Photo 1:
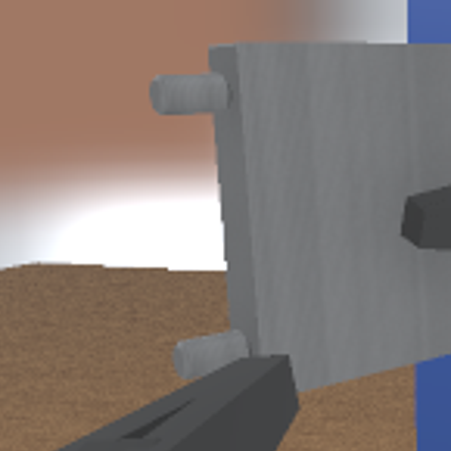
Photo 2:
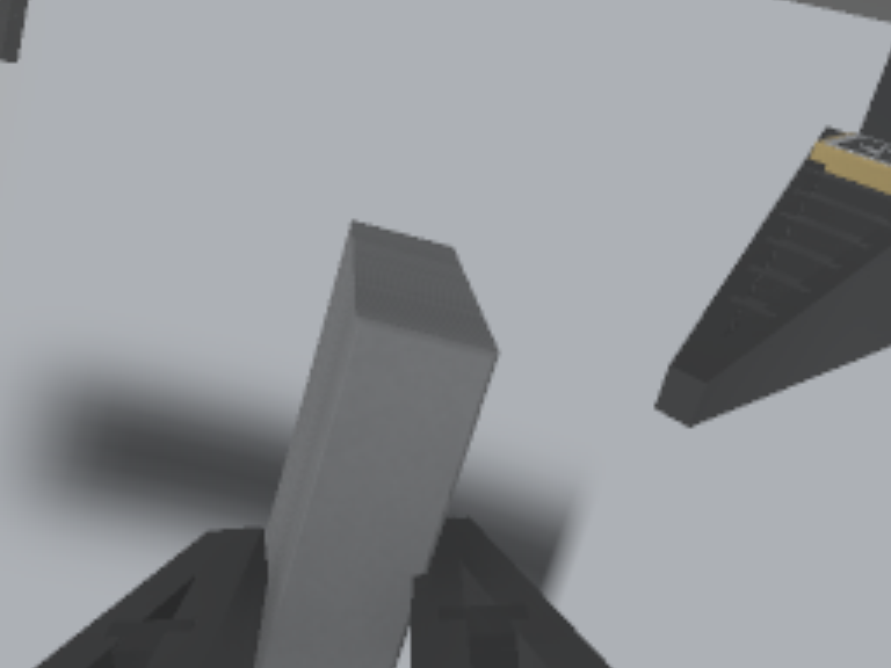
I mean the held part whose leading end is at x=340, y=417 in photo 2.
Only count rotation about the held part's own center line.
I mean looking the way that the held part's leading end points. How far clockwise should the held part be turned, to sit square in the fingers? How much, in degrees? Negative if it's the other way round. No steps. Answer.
-20

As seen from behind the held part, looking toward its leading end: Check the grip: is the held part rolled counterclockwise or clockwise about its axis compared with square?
clockwise

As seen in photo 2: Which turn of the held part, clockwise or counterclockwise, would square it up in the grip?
counterclockwise

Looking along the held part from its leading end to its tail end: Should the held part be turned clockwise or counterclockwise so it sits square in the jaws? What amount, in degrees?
20 deg clockwise
